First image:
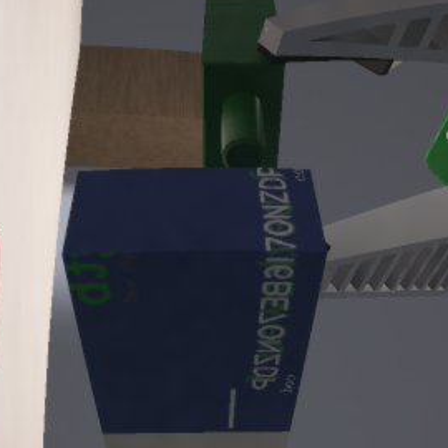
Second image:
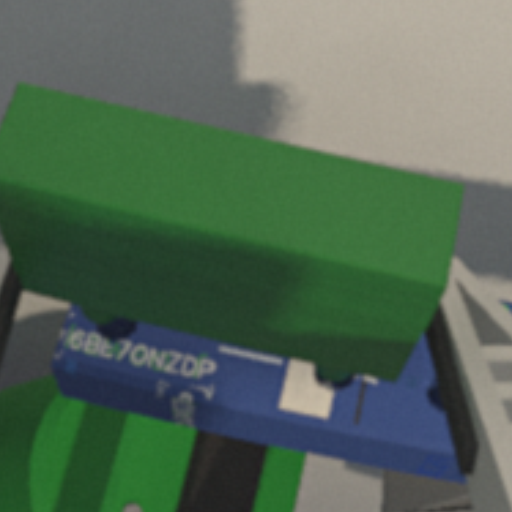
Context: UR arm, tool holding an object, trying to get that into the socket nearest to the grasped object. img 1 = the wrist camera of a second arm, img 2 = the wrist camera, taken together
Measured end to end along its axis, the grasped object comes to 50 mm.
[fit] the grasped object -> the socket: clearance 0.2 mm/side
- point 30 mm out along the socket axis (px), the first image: [219, 184]
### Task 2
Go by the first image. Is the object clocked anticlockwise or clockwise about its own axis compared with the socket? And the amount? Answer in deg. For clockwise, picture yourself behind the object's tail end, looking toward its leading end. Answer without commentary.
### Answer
clockwise, 1.1°
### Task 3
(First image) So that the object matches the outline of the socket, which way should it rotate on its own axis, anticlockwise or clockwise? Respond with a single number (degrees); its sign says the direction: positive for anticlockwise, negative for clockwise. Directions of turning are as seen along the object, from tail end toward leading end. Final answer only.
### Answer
1.1
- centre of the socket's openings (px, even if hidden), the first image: [225, 302]
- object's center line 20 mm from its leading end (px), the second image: [218, 284]
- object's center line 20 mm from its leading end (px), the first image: [238, 177]
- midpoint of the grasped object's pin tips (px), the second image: [216, 334]
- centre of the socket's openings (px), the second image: [224, 346]
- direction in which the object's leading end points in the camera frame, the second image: [-0.03, 0.51, 0.86]
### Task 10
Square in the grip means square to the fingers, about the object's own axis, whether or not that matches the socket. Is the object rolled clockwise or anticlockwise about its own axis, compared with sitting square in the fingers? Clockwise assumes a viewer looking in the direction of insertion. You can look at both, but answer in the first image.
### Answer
clockwise
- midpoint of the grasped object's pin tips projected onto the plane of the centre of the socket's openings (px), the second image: [215, 361]
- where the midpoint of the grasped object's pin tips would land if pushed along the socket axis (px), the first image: [244, 299]
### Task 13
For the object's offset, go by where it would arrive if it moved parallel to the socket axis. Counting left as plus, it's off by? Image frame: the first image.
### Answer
-2.9 mm
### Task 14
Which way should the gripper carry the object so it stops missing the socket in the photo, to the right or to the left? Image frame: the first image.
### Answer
It should carry it to the left.
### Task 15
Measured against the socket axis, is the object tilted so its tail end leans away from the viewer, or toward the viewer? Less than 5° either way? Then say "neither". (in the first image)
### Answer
neither
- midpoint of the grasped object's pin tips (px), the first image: [240, 248]
